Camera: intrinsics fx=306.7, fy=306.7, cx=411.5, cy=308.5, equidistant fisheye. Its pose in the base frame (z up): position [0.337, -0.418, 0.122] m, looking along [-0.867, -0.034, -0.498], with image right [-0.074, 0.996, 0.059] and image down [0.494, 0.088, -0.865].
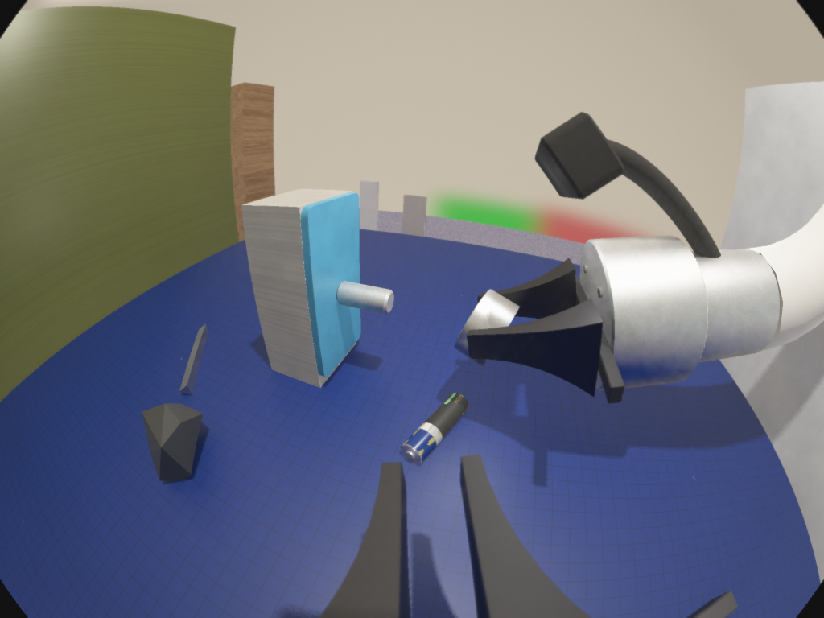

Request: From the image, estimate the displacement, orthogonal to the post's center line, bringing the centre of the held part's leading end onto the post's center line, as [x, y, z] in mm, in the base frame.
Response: [1.2, -0.3, 0.0]
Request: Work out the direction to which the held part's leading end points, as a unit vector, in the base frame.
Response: [-0.44, -0.86, 0.26]
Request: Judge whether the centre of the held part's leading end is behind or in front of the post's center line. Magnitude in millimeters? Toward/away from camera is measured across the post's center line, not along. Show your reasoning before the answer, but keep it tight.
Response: Leading end at (472, 318), post at (390, 302)
Gap along the axis ≈ 49.4 mm
Pushed straight on, it lands at (391, 301)
Its miss has a component of 0.5 px away from the viewer
Scale that way ≈ 0.51 px/mm
Offset = 0.5 / 0.51 = 1.0 mm
Final answer: 1.0 mm behind
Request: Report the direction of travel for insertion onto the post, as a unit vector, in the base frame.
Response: [-0.23, -0.97, 0.00]
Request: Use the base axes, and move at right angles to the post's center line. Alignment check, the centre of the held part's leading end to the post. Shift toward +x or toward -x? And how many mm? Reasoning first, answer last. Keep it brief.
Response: Move toward the bottom of the picture ≈ 0.6 mm, along [0.49, -0.12, -0.86]
Move away from the viewer ≈ -1.0 mm, along [-0.84, 0.20, -0.51]
x: 0.6 × 0.49 + -1.0 × -0.84 = 1.1 mm
Final answer: 1.1 mm +x
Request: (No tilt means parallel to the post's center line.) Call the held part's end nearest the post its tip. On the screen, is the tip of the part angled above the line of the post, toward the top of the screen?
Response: Yes
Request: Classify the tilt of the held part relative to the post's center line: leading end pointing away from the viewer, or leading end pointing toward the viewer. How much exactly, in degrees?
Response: 4 degrees away
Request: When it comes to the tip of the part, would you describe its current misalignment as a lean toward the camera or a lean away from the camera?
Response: Away
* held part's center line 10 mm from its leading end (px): (487, 328)
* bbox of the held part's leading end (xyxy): [454, 288, 490, 347]
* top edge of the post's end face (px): (392, 292)
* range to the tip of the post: 18.3 cm
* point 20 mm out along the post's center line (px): (422, 309)
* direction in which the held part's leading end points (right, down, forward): [-0.81, -0.52, 0.28]
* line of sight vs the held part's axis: 84 degrees
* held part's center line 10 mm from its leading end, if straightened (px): (490, 322)
